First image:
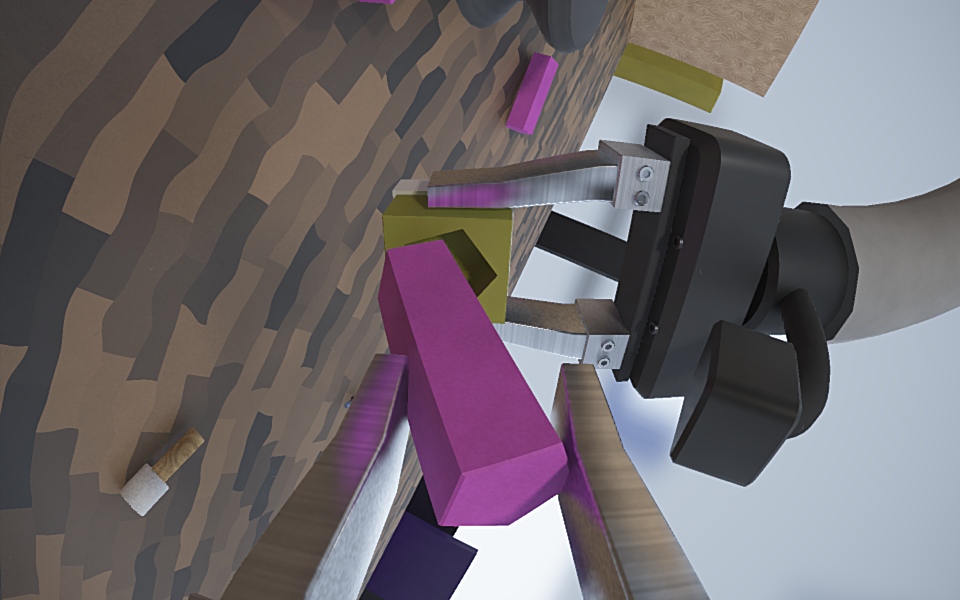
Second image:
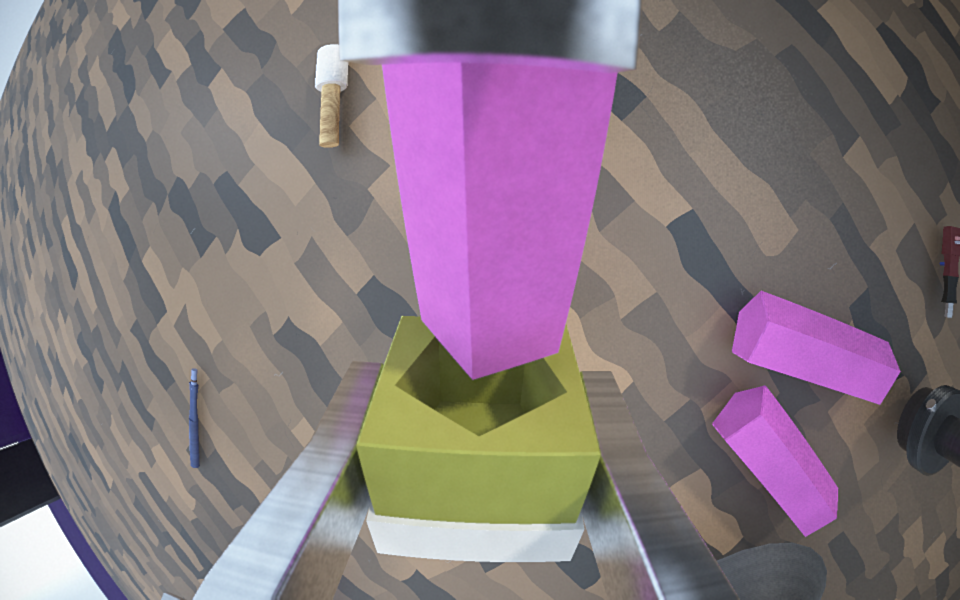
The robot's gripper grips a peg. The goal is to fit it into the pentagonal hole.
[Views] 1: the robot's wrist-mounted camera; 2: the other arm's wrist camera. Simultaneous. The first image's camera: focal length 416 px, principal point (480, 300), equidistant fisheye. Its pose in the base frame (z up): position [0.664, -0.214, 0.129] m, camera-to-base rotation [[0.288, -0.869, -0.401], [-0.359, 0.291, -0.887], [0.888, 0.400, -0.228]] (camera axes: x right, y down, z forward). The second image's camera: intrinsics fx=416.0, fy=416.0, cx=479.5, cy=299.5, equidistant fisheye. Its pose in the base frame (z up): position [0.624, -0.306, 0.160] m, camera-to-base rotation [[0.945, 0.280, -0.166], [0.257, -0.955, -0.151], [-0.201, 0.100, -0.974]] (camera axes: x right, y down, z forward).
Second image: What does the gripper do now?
Swing the peg's back end 21° away from the camera, pivoting on its leading end. Roll it 15° counterclockwise, as seen from its back end. Shift the peg 2.0 mm left and 8.0 mm toward the camera. Then push it straight in.
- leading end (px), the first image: (418, 276)
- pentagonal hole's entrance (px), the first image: (446, 273)
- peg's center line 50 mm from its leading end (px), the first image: (466, 391)
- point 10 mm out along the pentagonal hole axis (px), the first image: (442, 289)
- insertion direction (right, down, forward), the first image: [0.04, -0.54, 0.84]
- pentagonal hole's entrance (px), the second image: (481, 372)
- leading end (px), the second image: (494, 320)
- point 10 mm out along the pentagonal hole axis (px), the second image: (483, 328)
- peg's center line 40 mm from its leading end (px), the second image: (499, 131)
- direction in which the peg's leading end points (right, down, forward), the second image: [0.01, 0.65, 0.76]
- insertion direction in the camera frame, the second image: [-0.03, 0.88, 0.48]
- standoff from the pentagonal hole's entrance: 6.9 mm
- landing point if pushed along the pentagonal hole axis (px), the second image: (492, 348)
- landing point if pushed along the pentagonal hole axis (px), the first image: (421, 266)
